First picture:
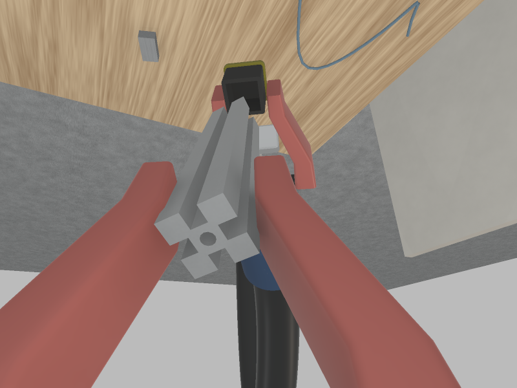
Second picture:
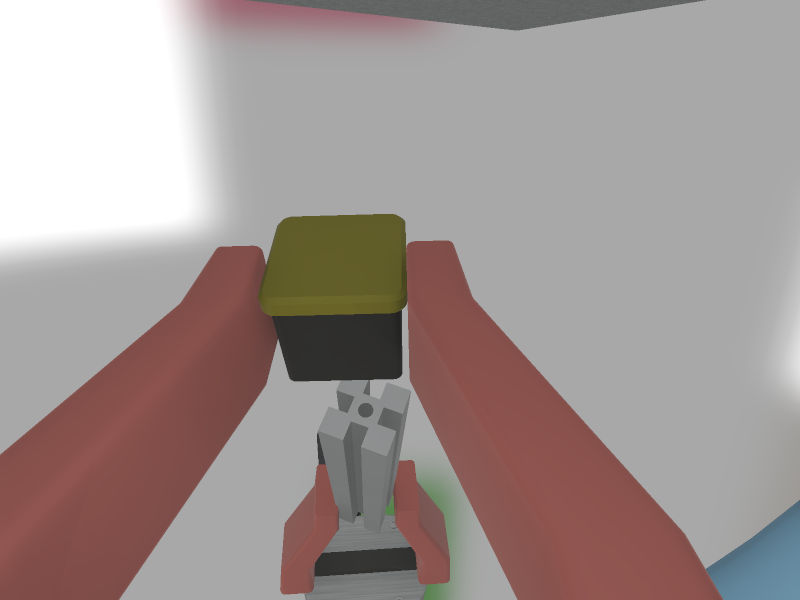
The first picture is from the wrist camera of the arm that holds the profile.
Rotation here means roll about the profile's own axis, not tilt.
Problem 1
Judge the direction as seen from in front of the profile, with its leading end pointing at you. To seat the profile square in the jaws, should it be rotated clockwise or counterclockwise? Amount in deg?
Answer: counterclockwise, 23 degrees

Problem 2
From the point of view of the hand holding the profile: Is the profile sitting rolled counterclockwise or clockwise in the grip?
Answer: counterclockwise

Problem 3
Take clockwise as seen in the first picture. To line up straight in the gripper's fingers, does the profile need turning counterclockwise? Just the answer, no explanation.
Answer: no

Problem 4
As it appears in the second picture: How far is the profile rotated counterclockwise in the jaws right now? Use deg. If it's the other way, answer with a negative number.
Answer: -23
